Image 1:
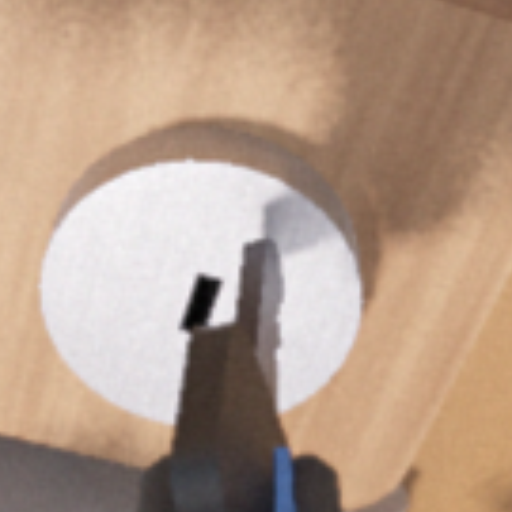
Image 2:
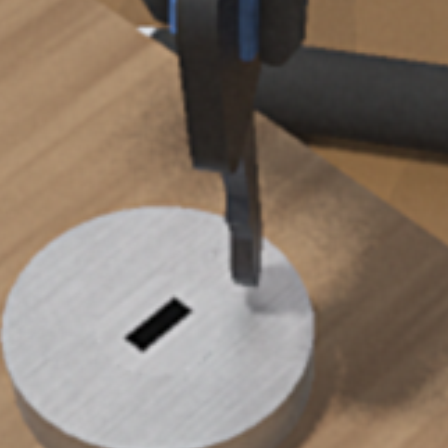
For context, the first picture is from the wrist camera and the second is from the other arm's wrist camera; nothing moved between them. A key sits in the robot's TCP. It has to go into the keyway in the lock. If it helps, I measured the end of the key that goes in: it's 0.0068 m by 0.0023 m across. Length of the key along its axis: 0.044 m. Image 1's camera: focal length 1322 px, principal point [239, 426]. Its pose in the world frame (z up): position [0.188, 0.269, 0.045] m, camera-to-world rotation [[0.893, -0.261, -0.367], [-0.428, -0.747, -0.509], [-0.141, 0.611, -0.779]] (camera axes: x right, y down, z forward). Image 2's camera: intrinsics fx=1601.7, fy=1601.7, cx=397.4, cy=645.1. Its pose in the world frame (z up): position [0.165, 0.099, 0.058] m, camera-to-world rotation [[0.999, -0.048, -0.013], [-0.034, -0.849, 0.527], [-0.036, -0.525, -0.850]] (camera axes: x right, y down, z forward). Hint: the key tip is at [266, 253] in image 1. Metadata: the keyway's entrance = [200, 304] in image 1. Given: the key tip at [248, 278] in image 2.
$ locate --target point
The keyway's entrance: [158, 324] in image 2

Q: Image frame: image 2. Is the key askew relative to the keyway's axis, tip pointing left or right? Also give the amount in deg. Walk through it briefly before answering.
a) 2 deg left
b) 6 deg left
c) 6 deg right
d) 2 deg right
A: Tip at [248, 278]
30 mm back along its center line: [227, 42]
If it were straight, that would be at [237, 46]
The difference has a component of 9.5 px left
At about 11.7 px/mm, that's 9.5 / 11.7 = 0.8 mm
Its tail end leans asin(0.8 / 30) = 2° that way, so its tip points right
=> d
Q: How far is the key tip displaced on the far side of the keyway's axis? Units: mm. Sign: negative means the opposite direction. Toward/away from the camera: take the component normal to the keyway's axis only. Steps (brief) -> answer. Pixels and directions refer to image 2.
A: Image 2: tip at [248, 278], keyway at [158, 324]
Image 1: tip at [266, 253], keyway at [200, 304]
Let g be the gap along the axis, d the offset away from image 2's camera, and s the offset to the right in image 2
s ≈ 9.5 mm
In image 2 it looks 3.7 mm out along the axis: 0.63 g + 0.78 d - 0.03 s = 3.7
In image 1 it looks -5.4 mm out along the axis: 0.57 g - 0.66 d - 0.49 s = -5.4
Solving: g = 2.4 mm, d = 3.2 mm
=> 3.2
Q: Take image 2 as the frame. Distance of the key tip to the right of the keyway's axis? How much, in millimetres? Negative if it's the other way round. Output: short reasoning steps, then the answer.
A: Tip at [248, 278], keyway at [158, 324]
Gap along the axis ≈ 2.4 mm
Pushed straight in, it lands at [249, 293]
Its miss has a component of 92.7 px right
Scale that way ≈ 9.78 px/mm
Offset = 92.7 / 9.78 = 9.5 mm
=> 9.5
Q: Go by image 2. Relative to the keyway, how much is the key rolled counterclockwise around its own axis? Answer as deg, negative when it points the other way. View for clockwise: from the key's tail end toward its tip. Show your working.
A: Across its tip, its midline runs from [237, 277] to [259, 279]
Matched to the keyway, that would run from [240, 272] to [256, 284]
So it's rolled about 34° counterclockwise
=> 34
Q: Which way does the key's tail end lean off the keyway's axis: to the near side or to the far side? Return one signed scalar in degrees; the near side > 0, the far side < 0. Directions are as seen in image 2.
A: -1
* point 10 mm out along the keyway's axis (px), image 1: [195, 366]
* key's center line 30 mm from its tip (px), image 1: [248, 466]
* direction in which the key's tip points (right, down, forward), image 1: [0.06, -0.64, 0.76]
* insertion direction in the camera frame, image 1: [0.03, -0.64, 0.76]
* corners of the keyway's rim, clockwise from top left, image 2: [122, 338], [174, 296], [194, 311], [142, 353]
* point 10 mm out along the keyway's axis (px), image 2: [150, 258]
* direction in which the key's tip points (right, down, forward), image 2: [-0.02, 0.47, 0.88]
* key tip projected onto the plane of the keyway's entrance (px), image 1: [267, 239]
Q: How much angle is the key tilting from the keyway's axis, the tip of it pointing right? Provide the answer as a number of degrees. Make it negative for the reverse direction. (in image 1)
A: 2
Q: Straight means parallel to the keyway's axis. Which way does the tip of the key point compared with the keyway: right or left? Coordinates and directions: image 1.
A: Right
